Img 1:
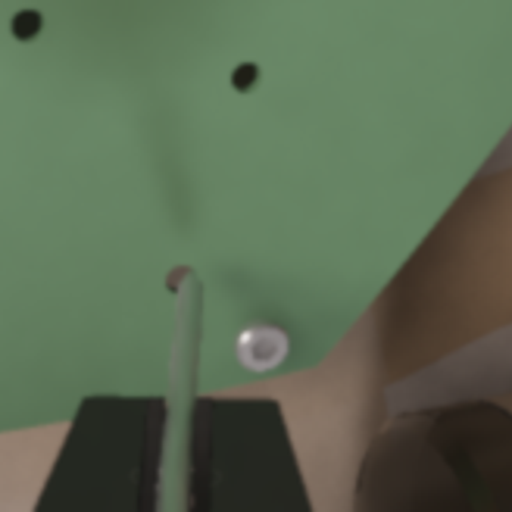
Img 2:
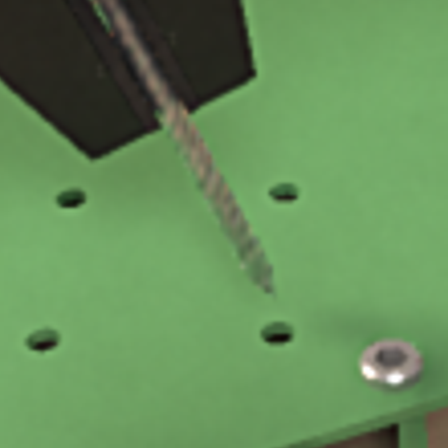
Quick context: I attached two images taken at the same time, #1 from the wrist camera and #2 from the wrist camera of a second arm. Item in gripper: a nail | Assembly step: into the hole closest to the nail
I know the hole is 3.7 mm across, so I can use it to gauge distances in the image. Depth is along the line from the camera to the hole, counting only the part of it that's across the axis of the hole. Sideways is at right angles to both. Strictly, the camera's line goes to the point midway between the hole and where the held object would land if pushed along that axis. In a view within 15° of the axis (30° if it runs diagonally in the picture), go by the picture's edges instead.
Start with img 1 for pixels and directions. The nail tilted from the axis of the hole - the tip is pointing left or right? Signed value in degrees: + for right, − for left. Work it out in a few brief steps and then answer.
Tip at (192, 271)
30 mm back along its center line: (180, 420)
If it were straight, that would be at (284, 409)
The difference has a component of 92.6 px left
At about 10.98 px/mm, that's 92.6 / 10.98 = 8.4 mm
Its rear end leans asin(8.4 / 30) = 16° that way, so its tip points right
Final answer: 16

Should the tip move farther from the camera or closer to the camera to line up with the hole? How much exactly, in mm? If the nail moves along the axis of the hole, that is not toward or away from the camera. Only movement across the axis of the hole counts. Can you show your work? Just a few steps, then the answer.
Img 1: tip at (192, 271), hole at (180, 279)
Img 2: tip at (275, 298), hole at (278, 333)
Let g be the gap along the axis, d the offset away from img 1's camera, and s the offset to the right in img 1
s ≈ 1.6 mm
In img 1 it looks -0.2 mm out along the axis: 0.52 g + 0.86 d - 0.01 s = -0.2
In img 2 it looks 3.7 mm out along the axis: 0.76 g - 0.5 d + 0.42 s = 3.7
Solving: g = 2.7 mm, d = -1.9 mm
Final answer: farther, 1.9 mm

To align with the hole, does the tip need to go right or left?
left
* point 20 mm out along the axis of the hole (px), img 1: (234, 365)
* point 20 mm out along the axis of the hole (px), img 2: (263, 181)
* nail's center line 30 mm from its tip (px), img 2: (160, 91)
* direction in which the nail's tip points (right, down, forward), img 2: [0.32, 0.60, 0.73]
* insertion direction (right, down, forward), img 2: [0.03, 0.72, 0.69]
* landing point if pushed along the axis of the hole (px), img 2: (277, 318)
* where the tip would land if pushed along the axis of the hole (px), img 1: (185, 260)

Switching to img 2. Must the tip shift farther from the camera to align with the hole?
no

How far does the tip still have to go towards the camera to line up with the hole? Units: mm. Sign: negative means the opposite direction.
2.5
